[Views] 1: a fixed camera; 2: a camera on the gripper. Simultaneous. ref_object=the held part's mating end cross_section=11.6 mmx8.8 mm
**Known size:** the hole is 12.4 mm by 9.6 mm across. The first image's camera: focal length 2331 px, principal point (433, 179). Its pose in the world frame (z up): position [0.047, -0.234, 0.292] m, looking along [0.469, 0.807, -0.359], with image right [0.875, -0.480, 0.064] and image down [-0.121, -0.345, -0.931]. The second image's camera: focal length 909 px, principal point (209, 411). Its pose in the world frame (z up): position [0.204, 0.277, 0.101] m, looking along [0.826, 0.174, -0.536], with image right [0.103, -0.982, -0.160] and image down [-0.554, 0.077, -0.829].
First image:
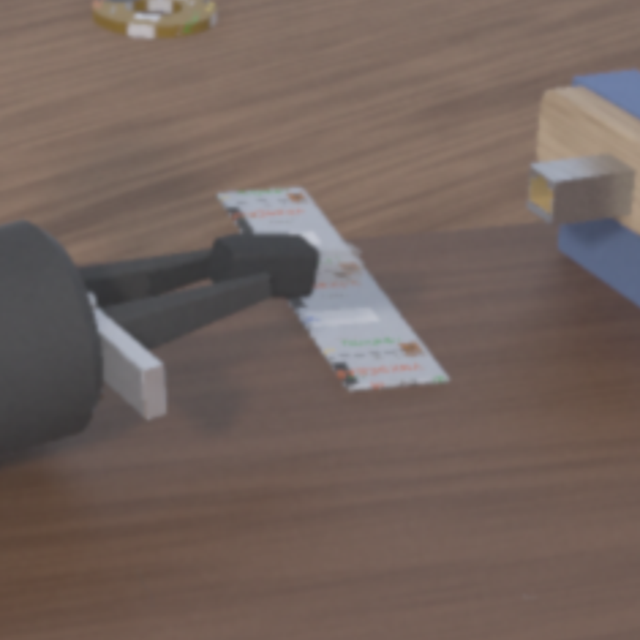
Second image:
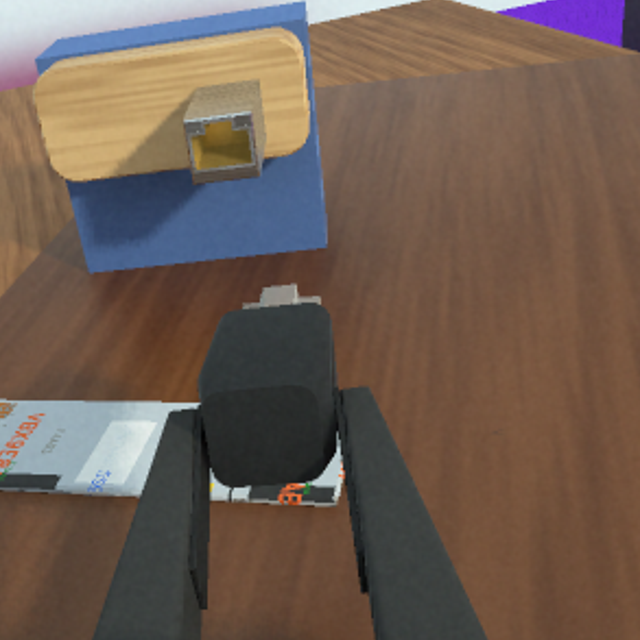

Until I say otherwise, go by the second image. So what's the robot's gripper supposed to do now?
Tilt the held part's rear end 3° right and 8° farther from the camera, pivoting on its tip. Shift the held part 16.5 mm left and 1.2 mm closer to the camera. Then guide it straight in.
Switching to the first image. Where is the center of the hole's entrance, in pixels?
(541, 195)
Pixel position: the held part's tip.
(353, 266)
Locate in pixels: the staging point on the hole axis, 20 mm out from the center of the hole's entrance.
(482, 203)
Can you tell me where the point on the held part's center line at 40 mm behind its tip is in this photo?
(222, 264)
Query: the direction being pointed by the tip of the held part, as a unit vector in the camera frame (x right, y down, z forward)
[0.86, 0.03, 0.52]
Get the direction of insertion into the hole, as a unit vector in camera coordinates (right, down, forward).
[0.87, -0.12, 0.47]
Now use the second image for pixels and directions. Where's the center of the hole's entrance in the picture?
(221, 149)
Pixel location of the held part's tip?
(284, 319)
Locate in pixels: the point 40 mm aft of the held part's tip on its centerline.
(264, 435)
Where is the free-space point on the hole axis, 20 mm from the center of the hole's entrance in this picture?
(212, 181)
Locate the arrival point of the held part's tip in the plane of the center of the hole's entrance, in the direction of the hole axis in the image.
(295, 168)
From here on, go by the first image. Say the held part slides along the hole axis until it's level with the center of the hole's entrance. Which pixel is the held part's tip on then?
(566, 233)
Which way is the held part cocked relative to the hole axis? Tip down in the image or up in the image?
Down
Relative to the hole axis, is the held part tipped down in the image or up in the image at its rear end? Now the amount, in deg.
Up, 8°
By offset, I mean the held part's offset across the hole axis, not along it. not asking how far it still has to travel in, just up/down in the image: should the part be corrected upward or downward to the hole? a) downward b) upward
b
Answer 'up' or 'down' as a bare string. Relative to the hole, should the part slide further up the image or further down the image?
up
